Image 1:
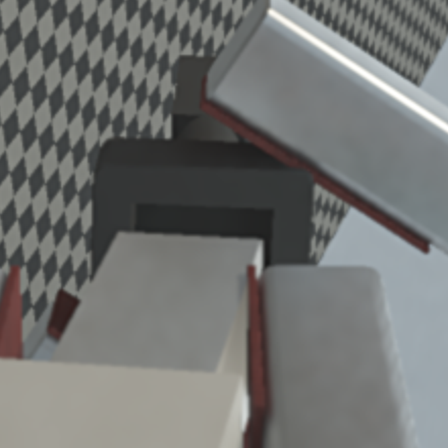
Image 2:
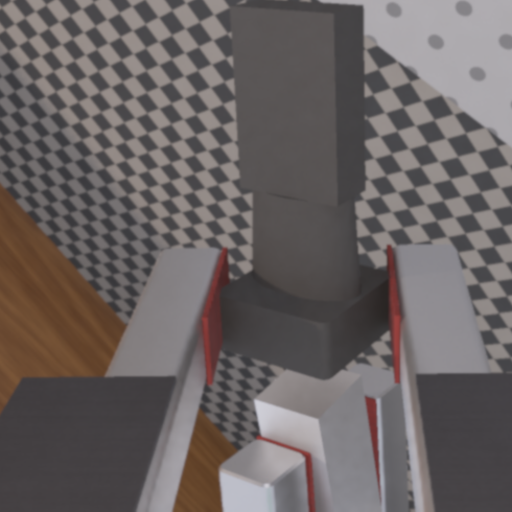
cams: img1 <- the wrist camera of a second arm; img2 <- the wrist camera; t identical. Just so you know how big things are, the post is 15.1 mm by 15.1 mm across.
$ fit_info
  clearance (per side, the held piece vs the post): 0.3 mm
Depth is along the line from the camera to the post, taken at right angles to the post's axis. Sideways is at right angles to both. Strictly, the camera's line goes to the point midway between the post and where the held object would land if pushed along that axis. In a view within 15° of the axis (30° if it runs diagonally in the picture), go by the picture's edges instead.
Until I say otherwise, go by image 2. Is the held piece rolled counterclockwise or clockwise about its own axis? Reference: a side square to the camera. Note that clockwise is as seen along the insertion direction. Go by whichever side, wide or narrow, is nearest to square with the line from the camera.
clockwise

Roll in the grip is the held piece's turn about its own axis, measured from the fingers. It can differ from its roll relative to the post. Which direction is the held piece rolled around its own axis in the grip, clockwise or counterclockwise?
clockwise

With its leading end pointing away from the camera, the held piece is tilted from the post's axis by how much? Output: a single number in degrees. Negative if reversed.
-4

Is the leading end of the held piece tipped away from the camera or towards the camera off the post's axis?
towards

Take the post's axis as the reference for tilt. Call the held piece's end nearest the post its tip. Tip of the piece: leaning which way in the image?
Left

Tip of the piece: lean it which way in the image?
Right

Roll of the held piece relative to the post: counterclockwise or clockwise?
counterclockwise

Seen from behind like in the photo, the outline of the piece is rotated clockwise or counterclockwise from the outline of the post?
counterclockwise

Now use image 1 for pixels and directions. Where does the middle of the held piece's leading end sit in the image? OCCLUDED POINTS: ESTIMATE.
(199, 273)

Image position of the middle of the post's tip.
(190, 302)

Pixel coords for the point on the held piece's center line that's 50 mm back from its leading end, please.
(209, 149)

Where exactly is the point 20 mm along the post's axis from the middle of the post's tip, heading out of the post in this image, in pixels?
(217, 233)

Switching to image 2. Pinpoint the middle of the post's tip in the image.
(308, 387)

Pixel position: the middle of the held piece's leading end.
(307, 337)

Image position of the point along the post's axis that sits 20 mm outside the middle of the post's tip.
(292, 298)

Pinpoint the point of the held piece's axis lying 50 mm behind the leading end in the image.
(298, 75)

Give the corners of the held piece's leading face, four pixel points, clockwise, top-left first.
(215, 348), (290, 298), (395, 326), (327, 383)

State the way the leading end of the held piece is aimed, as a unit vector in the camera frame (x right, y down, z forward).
[0.03, 0.94, 0.35]

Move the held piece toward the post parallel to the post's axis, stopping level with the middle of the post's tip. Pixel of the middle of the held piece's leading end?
(316, 386)

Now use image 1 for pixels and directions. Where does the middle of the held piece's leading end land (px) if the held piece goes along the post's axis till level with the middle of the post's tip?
(183, 314)

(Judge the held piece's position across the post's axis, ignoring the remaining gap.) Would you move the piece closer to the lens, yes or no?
Yes
